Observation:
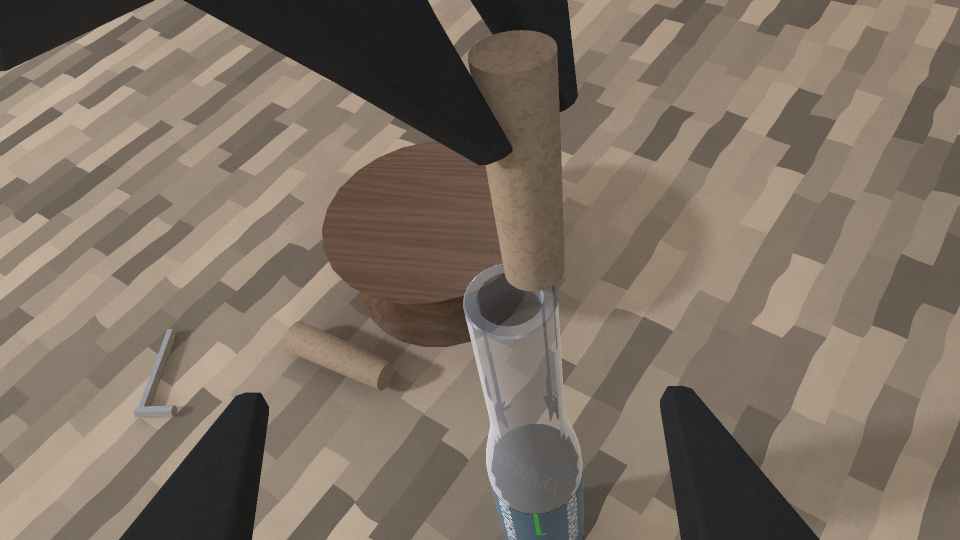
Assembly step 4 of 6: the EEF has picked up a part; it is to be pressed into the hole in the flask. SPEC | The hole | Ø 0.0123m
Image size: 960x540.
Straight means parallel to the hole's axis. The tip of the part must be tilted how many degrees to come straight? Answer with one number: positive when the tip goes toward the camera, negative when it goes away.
-8°
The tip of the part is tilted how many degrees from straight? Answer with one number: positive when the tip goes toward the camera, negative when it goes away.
+8°
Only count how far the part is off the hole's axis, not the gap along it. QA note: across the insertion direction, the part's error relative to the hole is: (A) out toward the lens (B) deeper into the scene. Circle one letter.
B
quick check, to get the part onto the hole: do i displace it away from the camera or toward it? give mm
toward the camera, 4.3 mm
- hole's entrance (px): (509, 298)
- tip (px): (534, 270)
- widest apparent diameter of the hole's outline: 67 px
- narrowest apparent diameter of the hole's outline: 54 px
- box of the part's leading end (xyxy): [504, 249, 564, 291]
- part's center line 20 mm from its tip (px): (525, 182)
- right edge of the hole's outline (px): (543, 294)
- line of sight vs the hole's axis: 37°
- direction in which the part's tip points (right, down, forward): [0.12, 0.72, 0.68]
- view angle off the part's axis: 46°
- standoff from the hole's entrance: 2.0 mm
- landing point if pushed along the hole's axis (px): (535, 276)
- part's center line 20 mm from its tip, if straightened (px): (526, 193)
